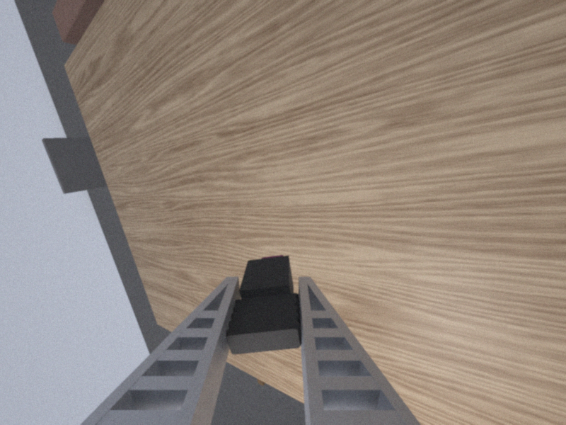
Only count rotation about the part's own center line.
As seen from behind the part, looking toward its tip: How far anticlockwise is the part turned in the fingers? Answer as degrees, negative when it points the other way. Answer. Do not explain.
8
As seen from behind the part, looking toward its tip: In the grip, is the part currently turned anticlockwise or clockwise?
anticlockwise
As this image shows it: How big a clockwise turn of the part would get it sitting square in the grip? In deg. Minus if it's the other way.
8
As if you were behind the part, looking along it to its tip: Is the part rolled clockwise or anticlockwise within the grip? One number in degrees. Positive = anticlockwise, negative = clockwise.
8
